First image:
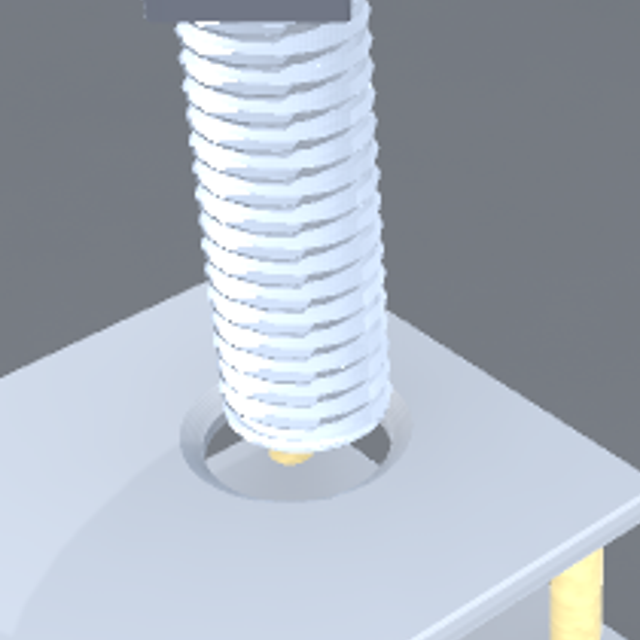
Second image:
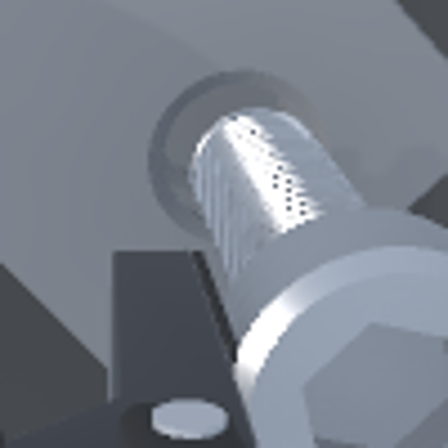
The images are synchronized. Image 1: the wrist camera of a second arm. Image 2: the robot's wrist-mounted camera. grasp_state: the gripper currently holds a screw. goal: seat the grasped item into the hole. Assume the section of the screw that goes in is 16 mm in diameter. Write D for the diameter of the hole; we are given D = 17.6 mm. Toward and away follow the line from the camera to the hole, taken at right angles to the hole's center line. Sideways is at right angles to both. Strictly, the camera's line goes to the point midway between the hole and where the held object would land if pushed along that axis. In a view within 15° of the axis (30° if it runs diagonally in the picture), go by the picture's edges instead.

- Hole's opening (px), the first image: (296, 429)
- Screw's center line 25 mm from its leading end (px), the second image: (292, 234)
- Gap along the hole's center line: 1 mm
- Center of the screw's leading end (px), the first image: (307, 404)
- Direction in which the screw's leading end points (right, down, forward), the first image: [-0.01, 0.77, 0.64]
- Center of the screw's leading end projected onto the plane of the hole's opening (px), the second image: (254, 167)
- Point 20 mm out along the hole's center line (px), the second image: (265, 207)
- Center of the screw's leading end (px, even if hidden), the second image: (256, 170)

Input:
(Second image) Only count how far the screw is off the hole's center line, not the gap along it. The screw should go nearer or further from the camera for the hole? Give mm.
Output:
Nearer, 2 mm.
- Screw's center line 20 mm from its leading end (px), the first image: (291, 222)
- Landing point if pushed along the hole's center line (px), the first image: (308, 416)
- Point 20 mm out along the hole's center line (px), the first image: (279, 247)
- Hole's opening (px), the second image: (239, 159)
